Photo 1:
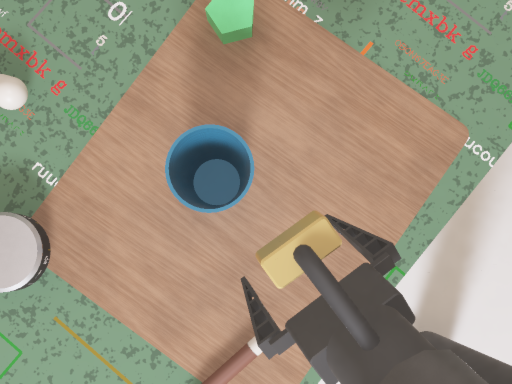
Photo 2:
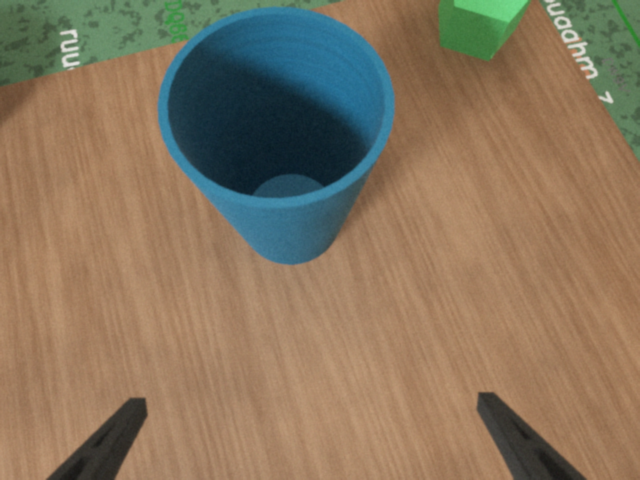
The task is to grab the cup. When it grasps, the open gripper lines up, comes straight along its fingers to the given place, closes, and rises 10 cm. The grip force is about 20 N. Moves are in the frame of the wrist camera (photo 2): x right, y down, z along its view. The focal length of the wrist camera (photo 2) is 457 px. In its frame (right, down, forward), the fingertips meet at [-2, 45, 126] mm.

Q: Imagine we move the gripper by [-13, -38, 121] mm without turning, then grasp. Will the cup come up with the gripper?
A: No.

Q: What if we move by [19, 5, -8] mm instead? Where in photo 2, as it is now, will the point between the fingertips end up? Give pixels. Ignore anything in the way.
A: [388, 435]

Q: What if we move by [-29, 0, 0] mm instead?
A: [208, 403]
